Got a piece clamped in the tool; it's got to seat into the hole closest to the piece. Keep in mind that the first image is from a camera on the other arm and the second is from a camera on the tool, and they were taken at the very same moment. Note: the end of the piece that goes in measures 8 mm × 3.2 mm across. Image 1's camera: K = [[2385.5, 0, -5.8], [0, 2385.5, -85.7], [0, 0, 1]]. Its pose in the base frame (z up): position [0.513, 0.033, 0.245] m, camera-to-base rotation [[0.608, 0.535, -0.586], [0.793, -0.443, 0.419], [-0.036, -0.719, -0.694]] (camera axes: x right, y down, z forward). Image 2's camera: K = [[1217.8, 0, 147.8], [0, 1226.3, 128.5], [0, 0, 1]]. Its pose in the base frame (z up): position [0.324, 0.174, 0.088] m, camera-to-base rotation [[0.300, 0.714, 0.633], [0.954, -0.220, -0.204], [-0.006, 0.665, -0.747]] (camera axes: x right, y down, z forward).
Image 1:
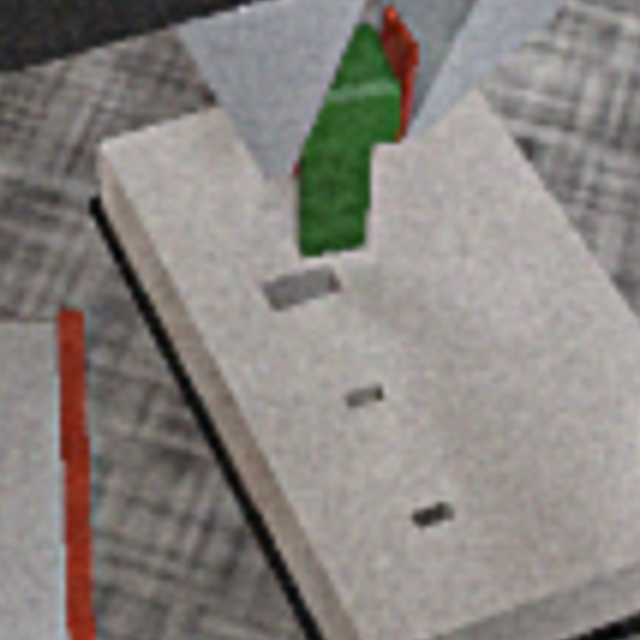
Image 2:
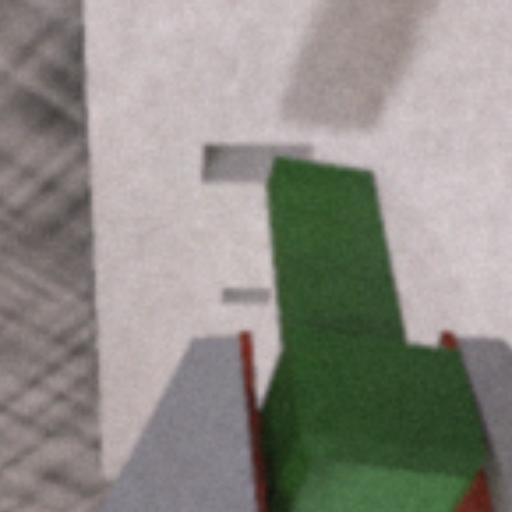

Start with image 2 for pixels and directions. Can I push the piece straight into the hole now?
Not yet. Swing the piece's tail end 4° away from the camera, pivoting on its leading end. Twist it 10° counterclockwise, as seen from its tail end. Shift the piece 4.8 mm left and 1.3 mm away from the camera. Then push it straight in.

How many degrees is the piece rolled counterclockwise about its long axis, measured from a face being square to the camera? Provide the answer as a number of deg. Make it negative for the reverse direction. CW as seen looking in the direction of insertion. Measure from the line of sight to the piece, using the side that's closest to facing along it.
-21
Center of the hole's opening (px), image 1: (301, 287)
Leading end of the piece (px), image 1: (330, 244)
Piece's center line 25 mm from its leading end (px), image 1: (336, 96)
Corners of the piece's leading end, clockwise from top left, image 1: (294, 240), (359, 229), (367, 249), (301, 260)
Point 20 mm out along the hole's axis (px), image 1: (311, 179)
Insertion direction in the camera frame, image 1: [0.04, 0.72, 0.69]
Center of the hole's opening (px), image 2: (257, 164)
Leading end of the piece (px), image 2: (318, 176)
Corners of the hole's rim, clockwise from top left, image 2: (203, 144), (314, 144), (309, 183), (201, 182)
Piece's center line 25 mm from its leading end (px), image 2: (356, 433)
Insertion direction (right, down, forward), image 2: [0.01, -0.66, 0.75]
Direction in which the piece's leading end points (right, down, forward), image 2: [0.02, -0.62, 0.79]
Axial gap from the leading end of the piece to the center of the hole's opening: 3.6 mm
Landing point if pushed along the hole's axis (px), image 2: (314, 145)
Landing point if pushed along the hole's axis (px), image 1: (329, 263)

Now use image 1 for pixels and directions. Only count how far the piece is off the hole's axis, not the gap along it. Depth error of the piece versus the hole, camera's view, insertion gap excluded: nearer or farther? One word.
farther

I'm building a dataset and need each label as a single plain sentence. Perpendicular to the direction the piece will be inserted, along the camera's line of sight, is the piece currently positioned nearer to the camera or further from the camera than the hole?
It is positioned further from the camera.
